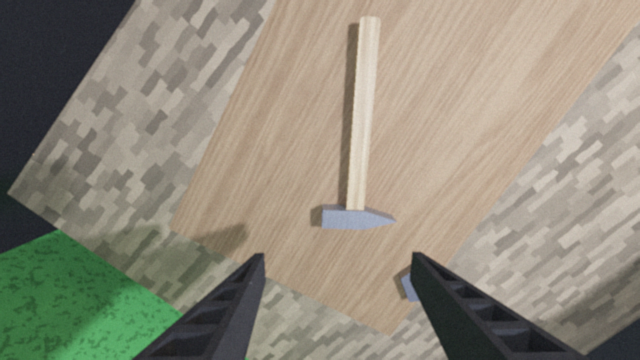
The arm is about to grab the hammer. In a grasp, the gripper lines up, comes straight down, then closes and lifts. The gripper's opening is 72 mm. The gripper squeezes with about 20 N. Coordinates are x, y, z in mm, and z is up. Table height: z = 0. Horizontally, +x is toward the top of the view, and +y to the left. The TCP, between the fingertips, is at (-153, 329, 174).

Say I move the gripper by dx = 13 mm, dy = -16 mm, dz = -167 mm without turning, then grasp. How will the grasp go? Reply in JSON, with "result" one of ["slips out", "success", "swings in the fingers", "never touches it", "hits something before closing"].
{"result": "success"}

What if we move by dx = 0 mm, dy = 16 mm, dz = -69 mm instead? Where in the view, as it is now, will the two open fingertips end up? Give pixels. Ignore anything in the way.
(262, 214) and (356, 213)

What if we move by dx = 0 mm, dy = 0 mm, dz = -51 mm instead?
(280, 224) and (383, 223)
